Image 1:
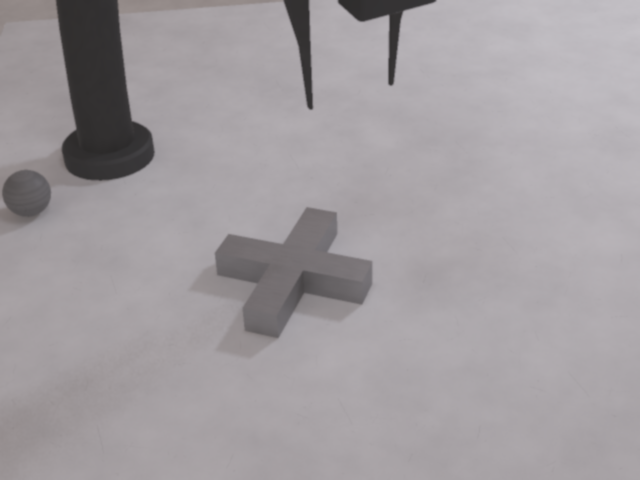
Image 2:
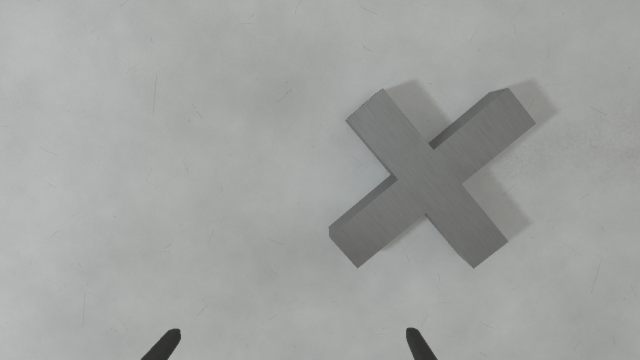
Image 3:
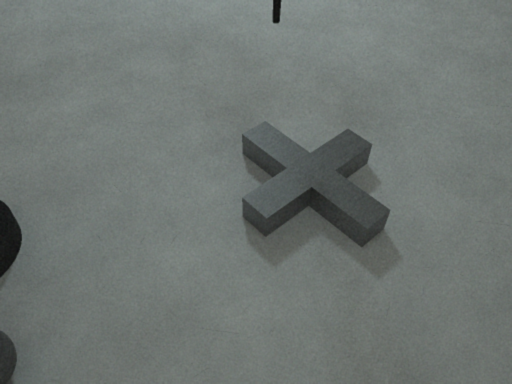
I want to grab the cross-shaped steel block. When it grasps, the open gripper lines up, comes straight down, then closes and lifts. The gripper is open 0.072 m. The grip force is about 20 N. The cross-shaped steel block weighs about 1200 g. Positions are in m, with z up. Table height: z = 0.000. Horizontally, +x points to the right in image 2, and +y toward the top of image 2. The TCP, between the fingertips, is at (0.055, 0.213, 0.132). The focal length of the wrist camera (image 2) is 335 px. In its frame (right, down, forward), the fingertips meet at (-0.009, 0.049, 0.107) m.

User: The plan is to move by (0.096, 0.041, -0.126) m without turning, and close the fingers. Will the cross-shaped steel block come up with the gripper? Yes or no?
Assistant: No

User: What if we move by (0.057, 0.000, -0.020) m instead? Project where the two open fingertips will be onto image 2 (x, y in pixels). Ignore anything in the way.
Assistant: (353, 303) and (545, 302)

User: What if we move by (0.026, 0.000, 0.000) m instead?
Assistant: (263, 334) and (489, 334)

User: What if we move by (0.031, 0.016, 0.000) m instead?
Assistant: (275, 289) and (506, 287)
